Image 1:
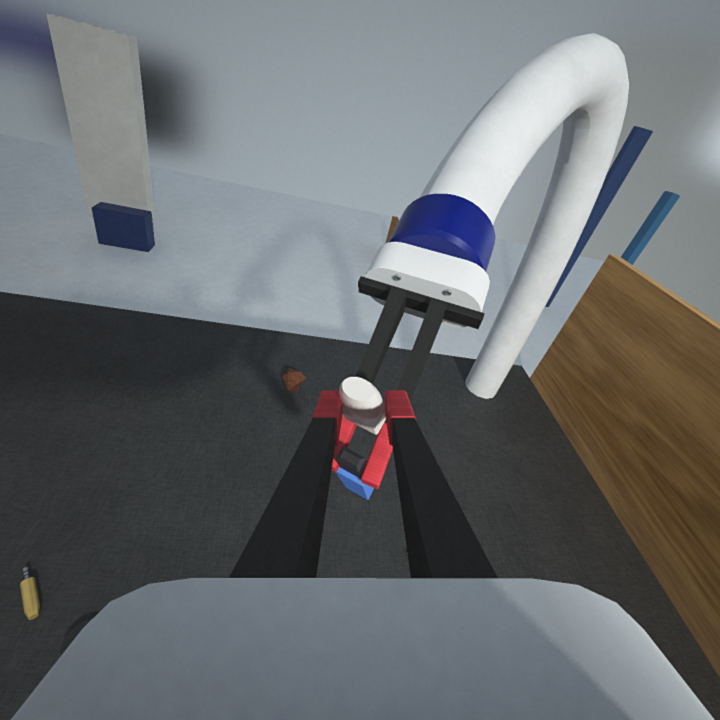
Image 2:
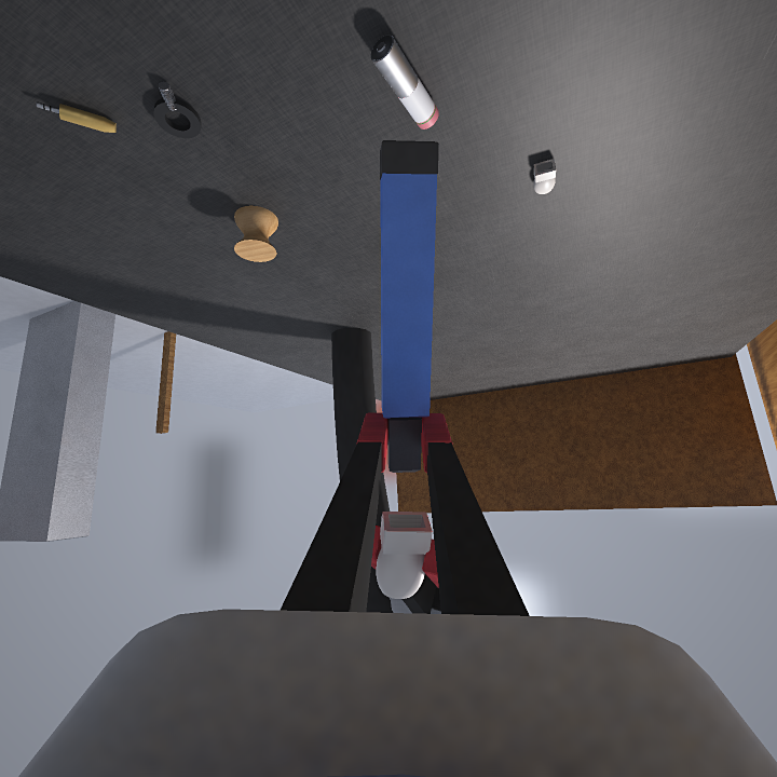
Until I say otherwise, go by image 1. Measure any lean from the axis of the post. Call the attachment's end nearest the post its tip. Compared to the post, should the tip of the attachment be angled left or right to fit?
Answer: Left.
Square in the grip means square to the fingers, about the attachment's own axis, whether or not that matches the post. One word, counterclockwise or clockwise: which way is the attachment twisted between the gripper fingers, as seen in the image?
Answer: clockwise
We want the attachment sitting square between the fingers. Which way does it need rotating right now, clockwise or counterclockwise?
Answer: It needs rotating counterclockwise, by 30°.
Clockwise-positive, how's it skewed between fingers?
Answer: +30°
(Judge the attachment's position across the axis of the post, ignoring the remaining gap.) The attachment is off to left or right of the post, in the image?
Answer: Right
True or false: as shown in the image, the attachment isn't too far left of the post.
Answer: True
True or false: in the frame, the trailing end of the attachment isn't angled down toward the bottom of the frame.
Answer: True
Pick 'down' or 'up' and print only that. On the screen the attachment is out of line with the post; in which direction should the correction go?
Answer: down
